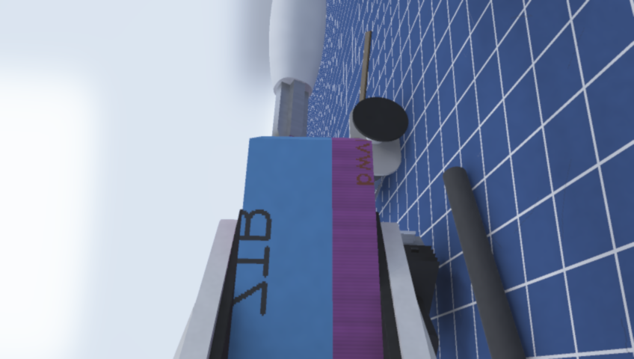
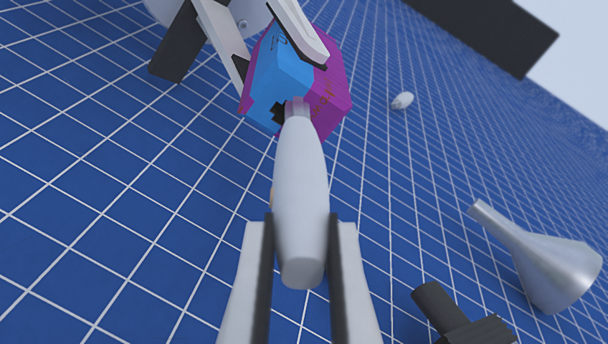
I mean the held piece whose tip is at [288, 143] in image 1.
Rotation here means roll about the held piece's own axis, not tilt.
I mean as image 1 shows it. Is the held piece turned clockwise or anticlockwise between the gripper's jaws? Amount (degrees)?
anticlockwise, 6.7 degrees
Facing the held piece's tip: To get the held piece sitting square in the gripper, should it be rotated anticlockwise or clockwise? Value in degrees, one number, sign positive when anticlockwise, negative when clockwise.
-6.7
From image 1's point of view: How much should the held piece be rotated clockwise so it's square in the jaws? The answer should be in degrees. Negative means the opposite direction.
6.7
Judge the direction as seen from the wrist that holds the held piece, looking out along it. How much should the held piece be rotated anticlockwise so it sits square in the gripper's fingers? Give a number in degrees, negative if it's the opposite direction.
6.7
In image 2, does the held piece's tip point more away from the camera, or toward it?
away
